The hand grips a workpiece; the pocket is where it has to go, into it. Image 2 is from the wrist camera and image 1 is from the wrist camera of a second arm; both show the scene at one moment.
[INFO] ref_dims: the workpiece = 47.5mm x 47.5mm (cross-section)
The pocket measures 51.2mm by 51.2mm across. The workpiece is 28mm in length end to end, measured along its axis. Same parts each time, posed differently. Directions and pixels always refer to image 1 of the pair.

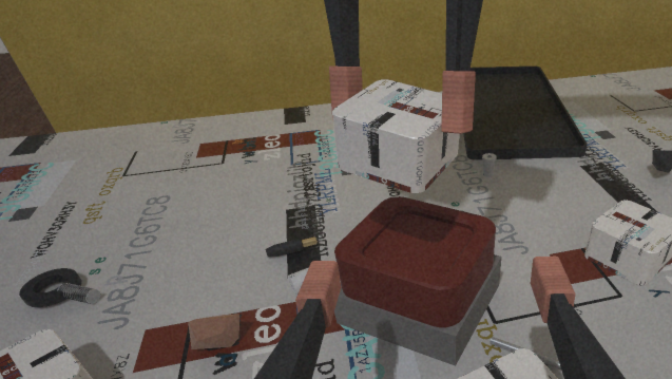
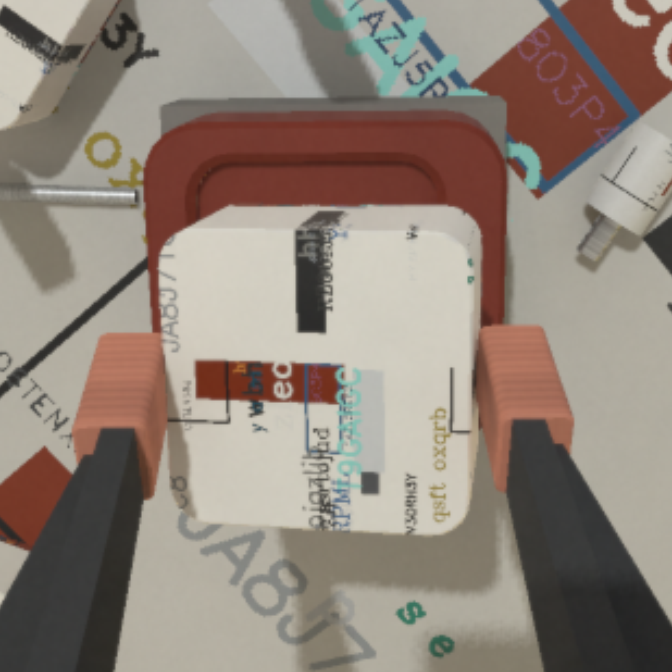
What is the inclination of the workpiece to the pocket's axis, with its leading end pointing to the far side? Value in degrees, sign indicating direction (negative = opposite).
+4
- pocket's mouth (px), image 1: (419, 237)
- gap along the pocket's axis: 0.0466 m

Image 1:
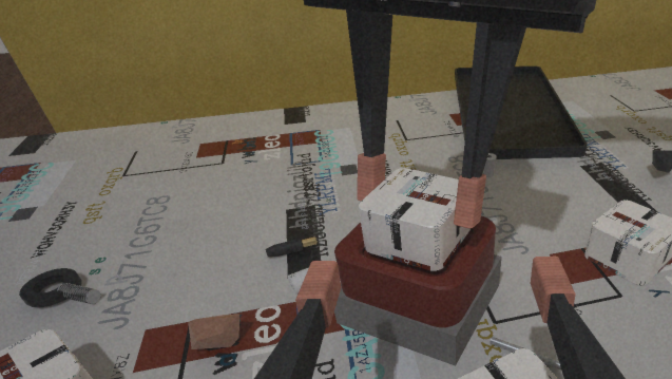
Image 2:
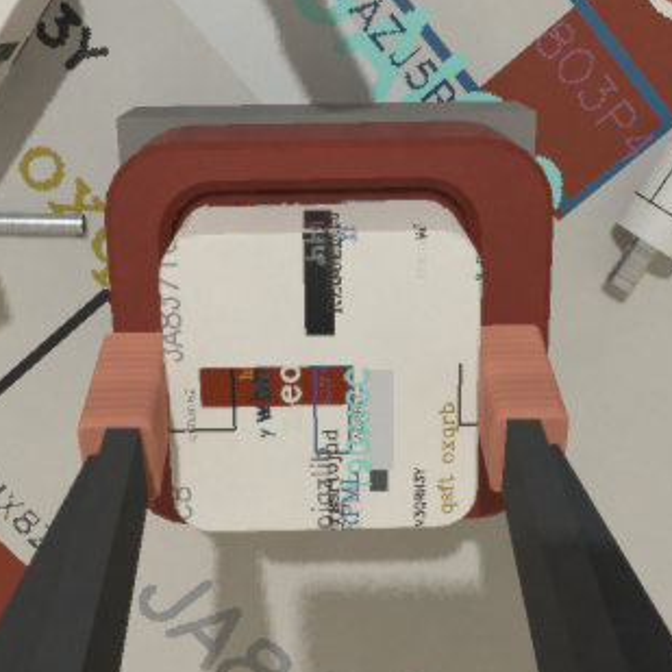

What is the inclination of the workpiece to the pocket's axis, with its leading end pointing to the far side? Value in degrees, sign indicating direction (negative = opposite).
0
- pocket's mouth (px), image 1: (419, 237)
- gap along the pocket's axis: 0.0001 m
